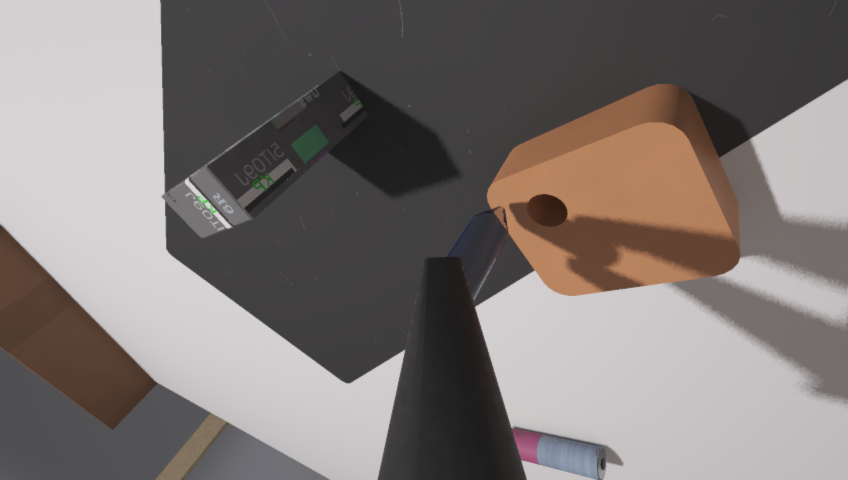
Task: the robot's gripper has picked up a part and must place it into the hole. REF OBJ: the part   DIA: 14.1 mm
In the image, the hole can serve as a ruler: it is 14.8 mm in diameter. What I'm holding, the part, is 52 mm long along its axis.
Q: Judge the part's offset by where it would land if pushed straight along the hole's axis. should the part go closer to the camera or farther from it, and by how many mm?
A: closer to the camera, 4.3 mm
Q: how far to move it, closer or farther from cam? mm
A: closer, 4.3 mm
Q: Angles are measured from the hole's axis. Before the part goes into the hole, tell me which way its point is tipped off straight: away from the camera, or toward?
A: Away
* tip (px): (500, 210)
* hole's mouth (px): (546, 210)
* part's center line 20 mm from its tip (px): (481, 242)
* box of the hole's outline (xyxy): [526, 194, 567, 226]
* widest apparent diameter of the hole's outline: 42 px
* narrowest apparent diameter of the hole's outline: 31 px
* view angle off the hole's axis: 40°
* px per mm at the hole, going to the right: 2.8
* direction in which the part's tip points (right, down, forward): [0.44, -0.59, 0.68]
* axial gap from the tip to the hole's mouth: 5.1 mm
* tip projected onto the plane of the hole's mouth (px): (505, 201)
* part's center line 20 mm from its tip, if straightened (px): (481, 245)
